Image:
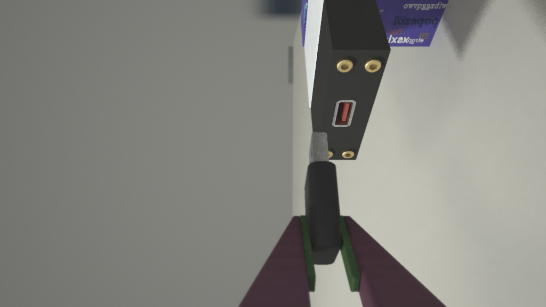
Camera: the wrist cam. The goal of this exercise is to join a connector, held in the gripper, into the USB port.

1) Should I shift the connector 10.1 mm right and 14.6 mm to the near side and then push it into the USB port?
Not yet. That move goes the wrong way. Swing the connector's back end 2° to the near side, pivoting on its tip. Shift the connector 10.1 mm right and 14.6 mm to the far side. Then guide it straight in.
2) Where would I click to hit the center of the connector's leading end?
[317, 143]
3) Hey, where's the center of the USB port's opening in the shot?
[343, 114]
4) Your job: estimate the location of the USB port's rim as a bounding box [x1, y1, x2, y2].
[334, 102, 353, 124]
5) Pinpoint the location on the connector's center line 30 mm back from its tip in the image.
[322, 234]
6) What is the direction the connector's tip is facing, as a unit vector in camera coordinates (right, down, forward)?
[0.02, -0.83, 0.56]
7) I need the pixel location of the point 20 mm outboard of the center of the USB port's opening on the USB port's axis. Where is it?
[350, 156]
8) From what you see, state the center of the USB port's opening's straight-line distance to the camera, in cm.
14.1 cm
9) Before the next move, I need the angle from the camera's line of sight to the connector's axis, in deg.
55°
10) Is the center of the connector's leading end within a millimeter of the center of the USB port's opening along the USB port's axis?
No
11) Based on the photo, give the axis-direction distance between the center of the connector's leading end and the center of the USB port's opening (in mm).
23.8 mm
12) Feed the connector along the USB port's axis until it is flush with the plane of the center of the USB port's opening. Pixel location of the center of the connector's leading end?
[312, 90]
